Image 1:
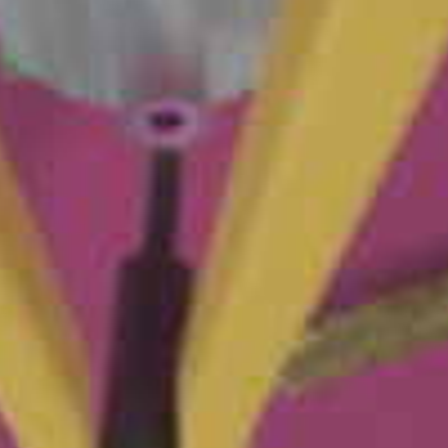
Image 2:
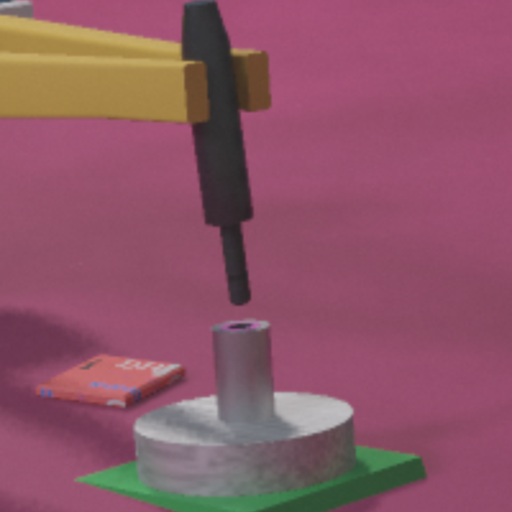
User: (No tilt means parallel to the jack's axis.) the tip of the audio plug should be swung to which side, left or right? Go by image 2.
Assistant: left
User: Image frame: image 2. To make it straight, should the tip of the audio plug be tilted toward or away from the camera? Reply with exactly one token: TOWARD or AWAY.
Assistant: TOWARD
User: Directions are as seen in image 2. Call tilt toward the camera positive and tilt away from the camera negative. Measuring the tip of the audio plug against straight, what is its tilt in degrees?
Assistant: -4°
